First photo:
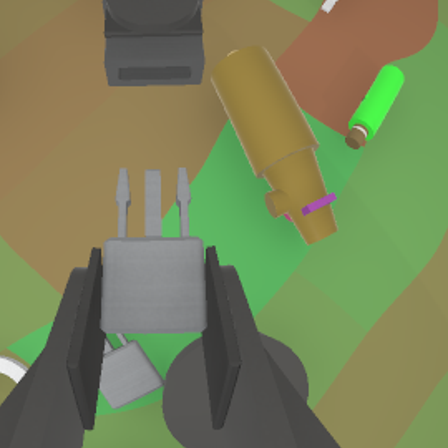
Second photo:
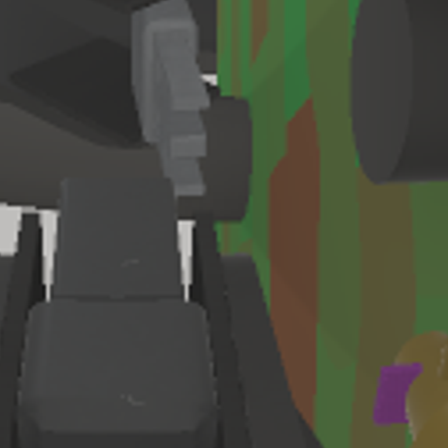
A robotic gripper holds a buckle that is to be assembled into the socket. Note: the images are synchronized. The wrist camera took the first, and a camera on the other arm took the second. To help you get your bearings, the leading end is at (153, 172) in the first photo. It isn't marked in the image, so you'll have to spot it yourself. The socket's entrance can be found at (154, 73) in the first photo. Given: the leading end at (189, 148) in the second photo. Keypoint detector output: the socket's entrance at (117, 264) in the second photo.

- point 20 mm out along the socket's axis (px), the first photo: (156, 151)
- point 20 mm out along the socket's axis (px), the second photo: (117, 160)
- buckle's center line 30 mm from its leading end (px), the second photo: (158, 46)
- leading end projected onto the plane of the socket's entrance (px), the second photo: (204, 257)
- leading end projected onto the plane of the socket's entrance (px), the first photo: (151, 93)
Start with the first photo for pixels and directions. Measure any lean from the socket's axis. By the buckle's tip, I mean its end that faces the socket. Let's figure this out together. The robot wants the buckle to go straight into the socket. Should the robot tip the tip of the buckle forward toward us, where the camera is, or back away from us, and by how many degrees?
Forward toward us, 5 degrees.
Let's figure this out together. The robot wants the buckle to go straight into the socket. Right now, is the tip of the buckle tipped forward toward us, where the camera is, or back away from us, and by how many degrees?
Back away from us, 5 degrees.
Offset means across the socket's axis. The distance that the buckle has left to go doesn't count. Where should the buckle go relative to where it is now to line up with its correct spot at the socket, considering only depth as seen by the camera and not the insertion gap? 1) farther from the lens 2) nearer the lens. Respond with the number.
2
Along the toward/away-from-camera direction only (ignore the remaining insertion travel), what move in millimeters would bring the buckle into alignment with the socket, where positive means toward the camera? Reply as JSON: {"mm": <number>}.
{"mm": 9.0}
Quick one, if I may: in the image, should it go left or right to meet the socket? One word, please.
right
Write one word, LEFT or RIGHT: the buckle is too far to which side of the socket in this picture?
LEFT
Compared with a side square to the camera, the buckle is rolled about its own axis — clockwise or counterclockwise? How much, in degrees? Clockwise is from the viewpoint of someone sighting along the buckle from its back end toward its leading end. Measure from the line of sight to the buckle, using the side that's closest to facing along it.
0°
